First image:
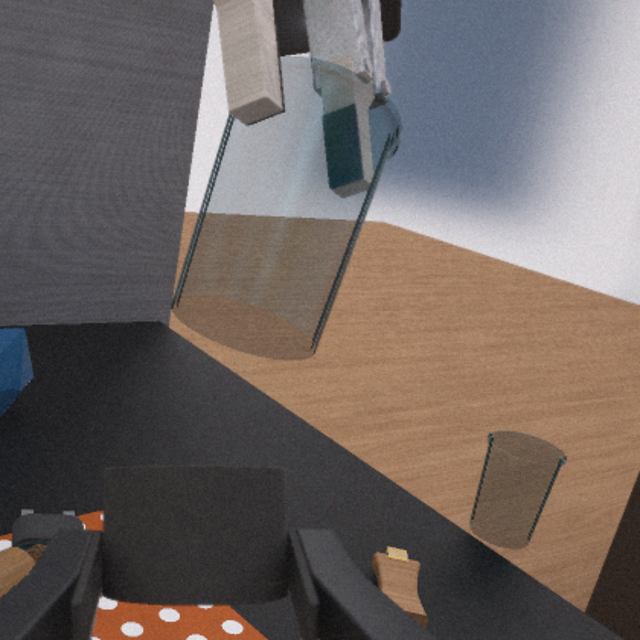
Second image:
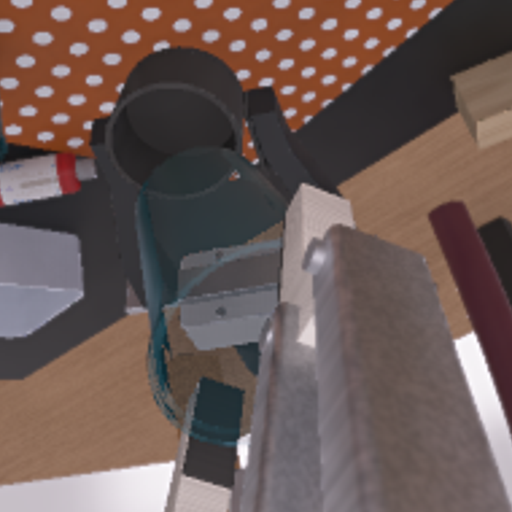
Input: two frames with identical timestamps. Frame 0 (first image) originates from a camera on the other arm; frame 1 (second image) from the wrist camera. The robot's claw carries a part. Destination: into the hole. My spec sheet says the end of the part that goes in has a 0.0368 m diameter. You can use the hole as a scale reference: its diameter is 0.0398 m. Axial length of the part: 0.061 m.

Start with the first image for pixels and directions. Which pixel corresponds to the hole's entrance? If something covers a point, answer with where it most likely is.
(195,469)
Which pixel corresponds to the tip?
(242,329)
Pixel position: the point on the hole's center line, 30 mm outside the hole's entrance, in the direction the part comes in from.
(195,346)
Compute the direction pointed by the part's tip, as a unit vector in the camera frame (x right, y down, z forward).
[-0.32, 0.92, -0.23]
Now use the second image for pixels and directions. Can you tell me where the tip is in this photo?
(203,208)
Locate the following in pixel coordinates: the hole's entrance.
(174,144)
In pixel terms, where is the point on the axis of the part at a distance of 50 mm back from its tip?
(253,313)
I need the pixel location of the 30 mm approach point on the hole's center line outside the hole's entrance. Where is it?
(161,198)
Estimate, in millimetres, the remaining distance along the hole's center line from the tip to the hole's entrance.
34 mm
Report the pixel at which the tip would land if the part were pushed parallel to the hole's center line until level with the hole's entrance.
(212,146)
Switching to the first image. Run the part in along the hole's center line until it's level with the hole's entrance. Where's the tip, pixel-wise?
(244,468)
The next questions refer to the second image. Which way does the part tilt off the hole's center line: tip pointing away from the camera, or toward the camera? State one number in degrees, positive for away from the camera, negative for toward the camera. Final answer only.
13
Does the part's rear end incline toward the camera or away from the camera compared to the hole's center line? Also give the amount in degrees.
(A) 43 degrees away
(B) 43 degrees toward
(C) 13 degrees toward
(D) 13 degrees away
C
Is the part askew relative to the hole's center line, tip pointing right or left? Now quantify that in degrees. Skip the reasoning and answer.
Left, 15 degrees
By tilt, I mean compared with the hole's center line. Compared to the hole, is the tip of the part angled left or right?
Left.
